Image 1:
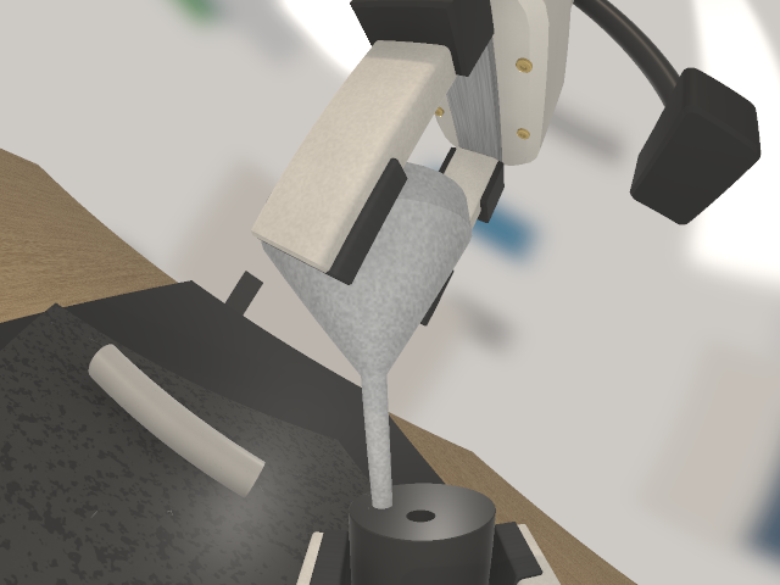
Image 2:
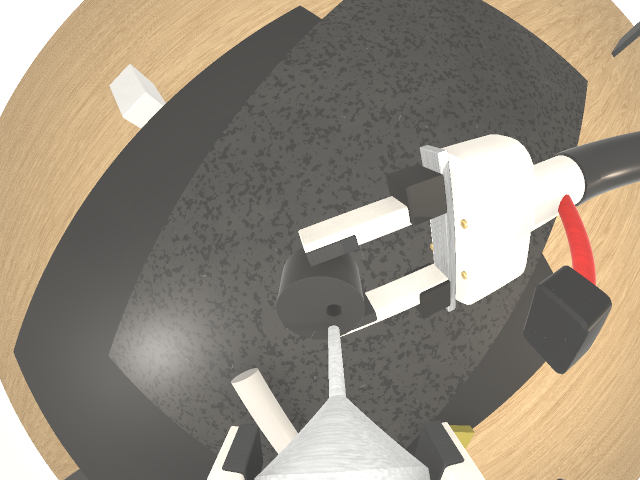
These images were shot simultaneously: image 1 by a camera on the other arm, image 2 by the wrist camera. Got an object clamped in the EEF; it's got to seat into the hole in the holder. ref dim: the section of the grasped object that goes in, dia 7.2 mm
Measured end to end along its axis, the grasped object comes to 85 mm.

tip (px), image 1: [382, 504]
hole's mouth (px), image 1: [420, 515]
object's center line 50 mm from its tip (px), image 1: [371, 333]
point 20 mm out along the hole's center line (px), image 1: [421, 450]
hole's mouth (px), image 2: [334, 310]
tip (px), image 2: [333, 329]
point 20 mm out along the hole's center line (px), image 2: [335, 342]
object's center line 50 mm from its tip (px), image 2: [338, 423]
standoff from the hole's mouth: 2 mm
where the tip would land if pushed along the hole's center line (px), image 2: [333, 325]
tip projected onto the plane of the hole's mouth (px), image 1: [382, 511]
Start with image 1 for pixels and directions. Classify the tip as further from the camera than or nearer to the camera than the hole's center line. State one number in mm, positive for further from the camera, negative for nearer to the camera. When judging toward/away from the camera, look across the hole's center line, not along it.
+3
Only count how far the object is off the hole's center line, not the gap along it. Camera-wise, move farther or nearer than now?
Nearer
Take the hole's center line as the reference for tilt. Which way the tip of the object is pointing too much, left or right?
It points too much to the right.
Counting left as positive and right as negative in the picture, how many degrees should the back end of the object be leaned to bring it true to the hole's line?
-3°
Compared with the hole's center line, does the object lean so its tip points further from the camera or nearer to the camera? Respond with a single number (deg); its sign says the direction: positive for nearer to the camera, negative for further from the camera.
0
